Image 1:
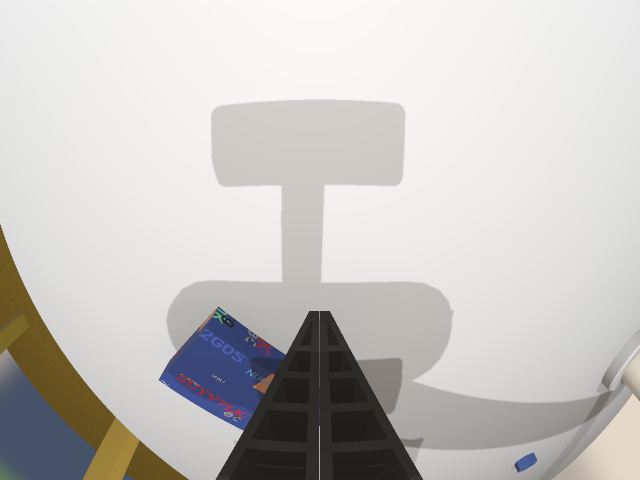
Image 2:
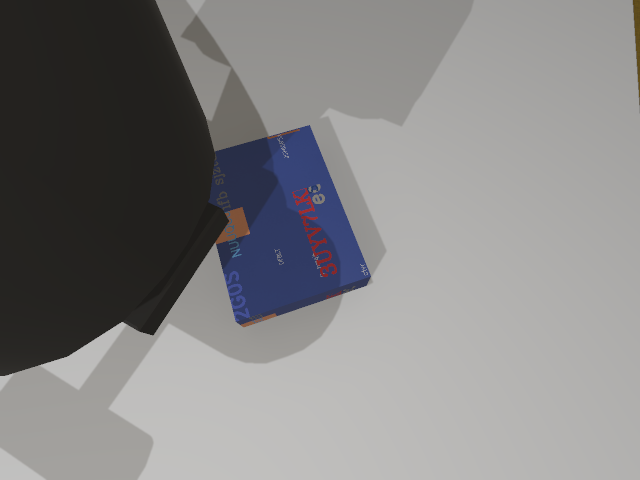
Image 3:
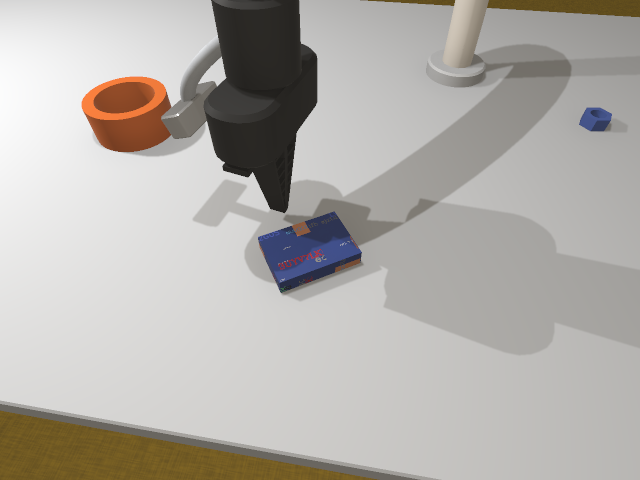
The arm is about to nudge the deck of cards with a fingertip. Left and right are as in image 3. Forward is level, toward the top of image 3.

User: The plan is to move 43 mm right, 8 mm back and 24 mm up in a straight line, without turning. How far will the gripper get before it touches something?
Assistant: All the way
